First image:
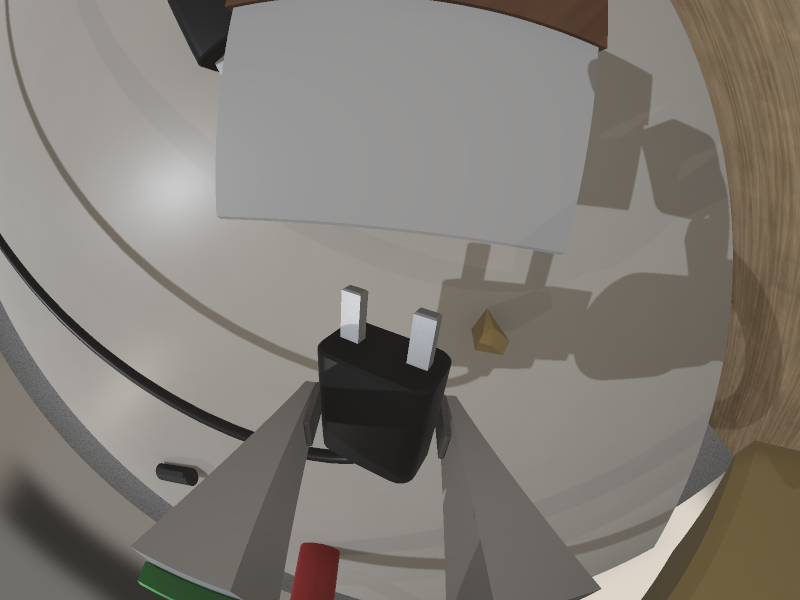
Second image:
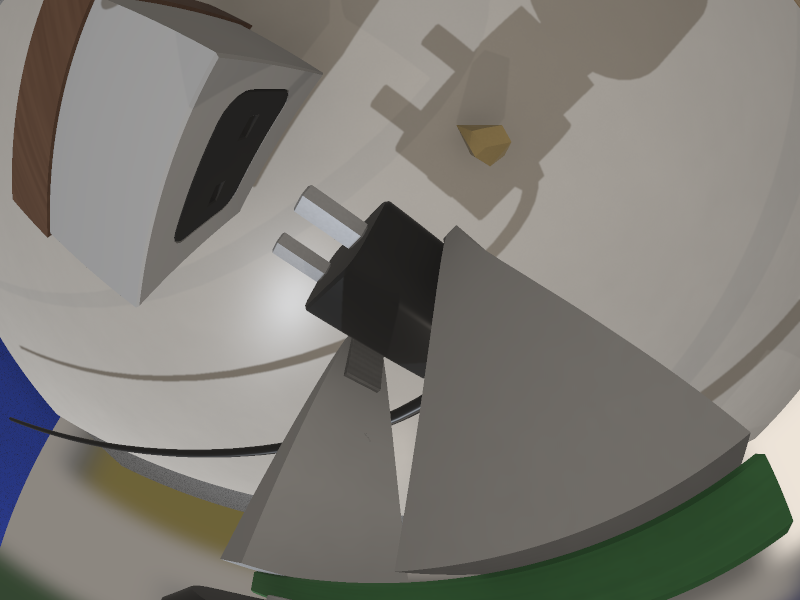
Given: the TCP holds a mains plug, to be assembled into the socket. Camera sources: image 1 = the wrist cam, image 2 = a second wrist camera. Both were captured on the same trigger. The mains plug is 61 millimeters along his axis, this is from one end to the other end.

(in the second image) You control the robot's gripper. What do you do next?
Turn the mains plug 26° clockwise, as seen from its tail end. Shift the mains plug 4.5 mm toward the top of the picture and 6.2 mm to the far side. Then slide it straight in.
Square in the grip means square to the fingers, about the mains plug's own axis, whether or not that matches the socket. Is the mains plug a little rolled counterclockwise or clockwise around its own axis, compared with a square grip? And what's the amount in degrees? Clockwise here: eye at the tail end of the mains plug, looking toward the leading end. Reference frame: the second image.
Counterclockwise, 26°
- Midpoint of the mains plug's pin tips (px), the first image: (389, 300)
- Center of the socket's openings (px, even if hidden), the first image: (404, 205)
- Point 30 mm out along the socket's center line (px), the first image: (392, 307)
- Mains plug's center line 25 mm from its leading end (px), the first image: (382, 374)
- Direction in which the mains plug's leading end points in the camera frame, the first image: [0.12, -0.90, -0.43]
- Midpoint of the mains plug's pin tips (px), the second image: (287, 221)
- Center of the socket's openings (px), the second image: (230, 162)
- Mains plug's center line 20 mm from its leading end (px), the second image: (351, 265)
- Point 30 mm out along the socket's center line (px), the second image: (317, 220)
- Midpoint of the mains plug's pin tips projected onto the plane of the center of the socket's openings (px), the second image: (214, 172)
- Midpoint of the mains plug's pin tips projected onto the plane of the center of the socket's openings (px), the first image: (399, 209)
